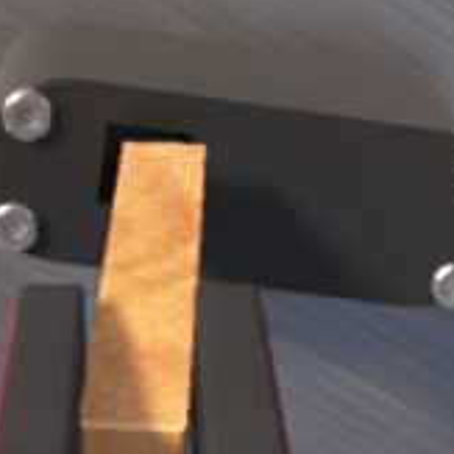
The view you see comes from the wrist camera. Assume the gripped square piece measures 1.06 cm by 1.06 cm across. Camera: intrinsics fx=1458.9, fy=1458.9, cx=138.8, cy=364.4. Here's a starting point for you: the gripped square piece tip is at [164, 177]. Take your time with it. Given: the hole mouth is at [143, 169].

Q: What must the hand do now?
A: Swing the gripped square piece's tail end 7 degrees right and 8 degrees towards the camera, pivoting on its tip. Twist it 9 degrees clockwise, as seen from its tail end. Shift the gripped square piece 3 mm left and 1 mm away from the camera. Then slide it straight in.

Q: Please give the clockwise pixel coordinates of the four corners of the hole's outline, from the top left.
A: [107, 122], [193, 134], [178, 214], [95, 203]

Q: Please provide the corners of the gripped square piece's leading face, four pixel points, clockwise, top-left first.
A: [128, 144], [200, 146], [199, 209], [128, 207]

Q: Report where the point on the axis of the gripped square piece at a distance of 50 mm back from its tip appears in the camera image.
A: [139, 406]

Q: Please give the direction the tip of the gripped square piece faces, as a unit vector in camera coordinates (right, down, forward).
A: [0.07, -0.59, 0.80]

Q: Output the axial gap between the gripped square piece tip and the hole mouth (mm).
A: 8 mm

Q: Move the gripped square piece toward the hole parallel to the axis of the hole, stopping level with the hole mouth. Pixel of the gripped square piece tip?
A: [161, 158]
